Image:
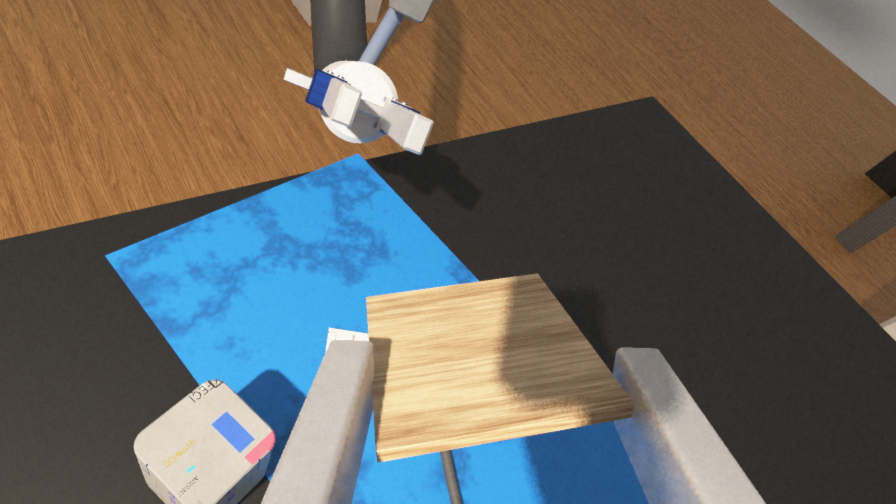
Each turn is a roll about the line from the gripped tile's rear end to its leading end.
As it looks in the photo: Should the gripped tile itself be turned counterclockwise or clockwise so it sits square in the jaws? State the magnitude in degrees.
clockwise, 5°

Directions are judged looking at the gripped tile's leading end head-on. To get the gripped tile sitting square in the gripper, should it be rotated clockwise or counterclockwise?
counterclockwise
